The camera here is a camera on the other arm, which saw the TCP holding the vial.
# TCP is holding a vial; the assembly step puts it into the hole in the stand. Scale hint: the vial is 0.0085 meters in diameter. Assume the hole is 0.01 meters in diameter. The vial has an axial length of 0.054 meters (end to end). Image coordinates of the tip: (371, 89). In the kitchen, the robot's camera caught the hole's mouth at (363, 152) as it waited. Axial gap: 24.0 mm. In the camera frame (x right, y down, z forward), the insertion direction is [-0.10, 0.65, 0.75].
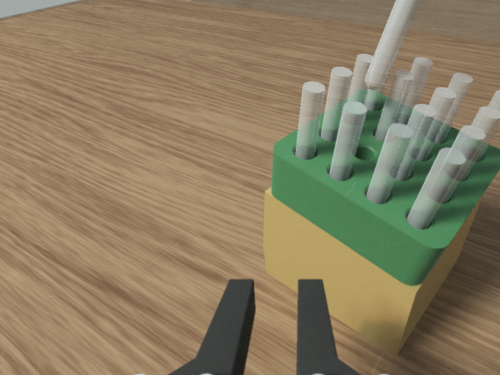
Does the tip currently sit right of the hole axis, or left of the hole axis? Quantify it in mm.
4.1 mm left
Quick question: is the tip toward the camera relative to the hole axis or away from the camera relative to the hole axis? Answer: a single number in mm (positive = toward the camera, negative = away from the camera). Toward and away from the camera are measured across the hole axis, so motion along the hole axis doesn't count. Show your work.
Tip at (371, 89), hole at (363, 152)
Gap along the axis ≈ 24.0 mm
Pushed straight in, it lands at (358, 137)
Its miss has a component of 13.2 px away from the camera
Scale that way ≈ 1.27 px/mm
Offset = 13.2 / 1.27 = 10.4 mm
Answer: -10.4
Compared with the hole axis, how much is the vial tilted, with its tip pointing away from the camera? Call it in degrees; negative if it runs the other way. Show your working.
If it were straight, the vial would be seen about 63° from end-on
It's seen about 78° from end-on
Its rear end leans 78 - 63 = 15° away from the camera, so its tip points toward the camera
Answer: -15
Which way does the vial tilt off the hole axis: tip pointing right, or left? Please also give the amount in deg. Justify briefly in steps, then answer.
Tip at (371, 89)
30 mm back along its center line: (404, 10)
If it were straight, that would be at (392, 10)
The difference has a component of 11.8 px right
At about 2.77 px/mm, that's 11.8 / 2.77 = 4.3 mm
Its rear end leans asin(4.3 / 30) = 8° that way, so its tip points left
Answer: 8 degrees left
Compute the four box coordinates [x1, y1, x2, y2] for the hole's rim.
[352, 145, 374, 159]
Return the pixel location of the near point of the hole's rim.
(362, 158)
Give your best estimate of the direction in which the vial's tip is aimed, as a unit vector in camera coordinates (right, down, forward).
[-0.30, 0.76, 0.57]
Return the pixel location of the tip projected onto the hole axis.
(377, 103)
